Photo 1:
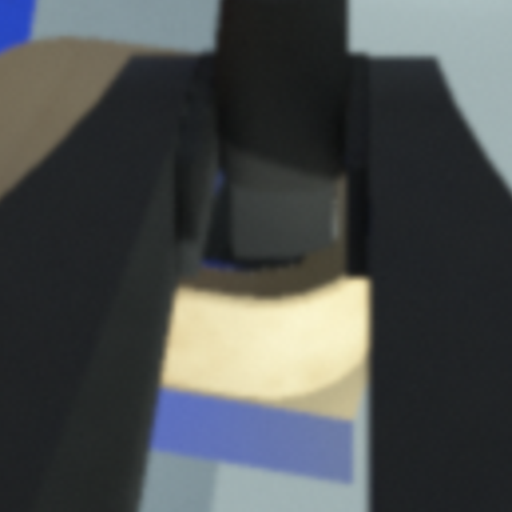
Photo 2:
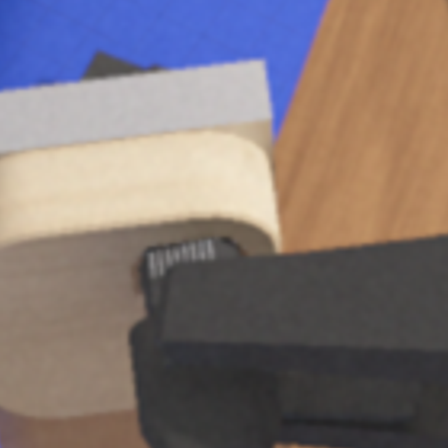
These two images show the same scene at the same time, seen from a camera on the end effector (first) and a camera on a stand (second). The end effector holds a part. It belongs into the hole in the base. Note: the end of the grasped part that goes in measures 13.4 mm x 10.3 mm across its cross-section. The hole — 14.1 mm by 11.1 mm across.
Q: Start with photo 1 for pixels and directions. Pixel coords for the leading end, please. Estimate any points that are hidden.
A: [285, 218]

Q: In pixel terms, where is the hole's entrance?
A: [255, 224]

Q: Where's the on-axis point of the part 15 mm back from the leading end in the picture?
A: [284, 101]

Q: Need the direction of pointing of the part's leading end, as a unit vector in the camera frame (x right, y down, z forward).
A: [-0.01, 0.83, 0.57]

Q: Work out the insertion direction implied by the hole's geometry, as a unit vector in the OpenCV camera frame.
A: [-0.01, 0.83, 0.57]

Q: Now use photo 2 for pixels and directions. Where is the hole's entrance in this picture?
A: [190, 264]

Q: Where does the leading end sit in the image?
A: [189, 261]

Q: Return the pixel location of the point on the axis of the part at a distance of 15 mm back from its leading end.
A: [202, 358]

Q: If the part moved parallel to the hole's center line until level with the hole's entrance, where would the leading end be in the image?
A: [188, 252]

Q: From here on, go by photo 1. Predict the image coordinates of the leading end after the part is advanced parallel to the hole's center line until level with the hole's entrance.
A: [286, 228]

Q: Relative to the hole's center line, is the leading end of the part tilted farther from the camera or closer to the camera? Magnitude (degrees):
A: 0 degrees

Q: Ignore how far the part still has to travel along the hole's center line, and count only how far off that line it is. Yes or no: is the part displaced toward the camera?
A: Yes

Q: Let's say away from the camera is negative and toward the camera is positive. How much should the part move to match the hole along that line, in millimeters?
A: -1 mm

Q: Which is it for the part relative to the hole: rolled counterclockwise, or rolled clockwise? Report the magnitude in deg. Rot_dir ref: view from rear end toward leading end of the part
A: 12 degrees counterclockwise

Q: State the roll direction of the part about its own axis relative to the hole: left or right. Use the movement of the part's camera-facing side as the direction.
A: Right

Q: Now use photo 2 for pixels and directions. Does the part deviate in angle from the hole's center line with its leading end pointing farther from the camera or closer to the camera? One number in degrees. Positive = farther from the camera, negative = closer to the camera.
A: 0

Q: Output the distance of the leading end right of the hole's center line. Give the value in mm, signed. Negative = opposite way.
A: 0
